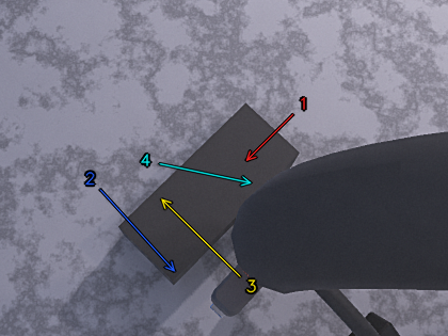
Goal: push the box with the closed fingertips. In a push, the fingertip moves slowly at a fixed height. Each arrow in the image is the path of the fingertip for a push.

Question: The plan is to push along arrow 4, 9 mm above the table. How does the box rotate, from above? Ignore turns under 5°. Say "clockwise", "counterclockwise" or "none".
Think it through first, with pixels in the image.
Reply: The push goes from [159, 163] to [250, 182].
In the image, it goes mostly right.
The center of mass is at [209, 194].
The push's line passes above the center of mass.
Pushing right, above the center of mass, turns it clockwise.
Answer: clockwise
